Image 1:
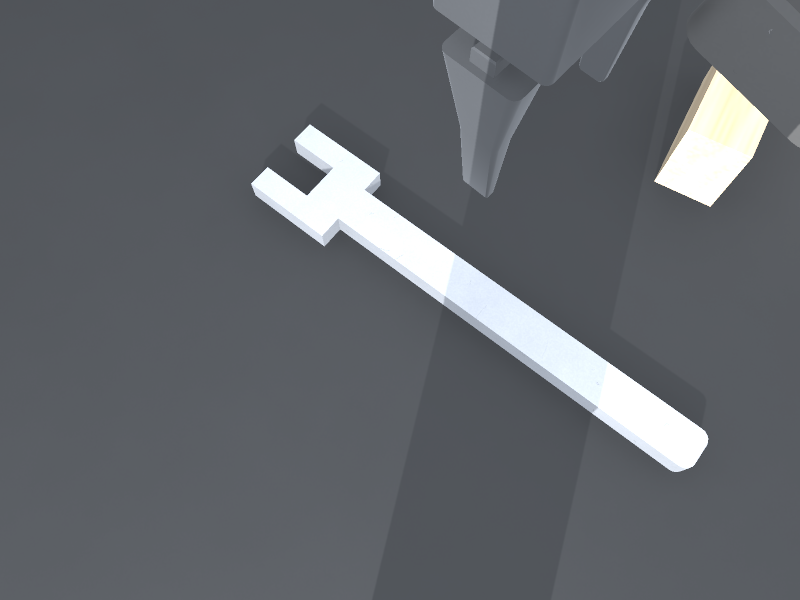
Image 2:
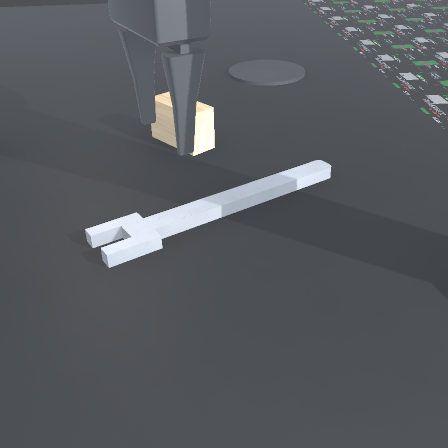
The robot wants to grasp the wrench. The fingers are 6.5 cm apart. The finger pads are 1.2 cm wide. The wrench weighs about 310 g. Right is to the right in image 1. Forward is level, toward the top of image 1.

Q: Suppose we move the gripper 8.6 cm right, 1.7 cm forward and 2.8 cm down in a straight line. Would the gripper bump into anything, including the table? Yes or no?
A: Yes
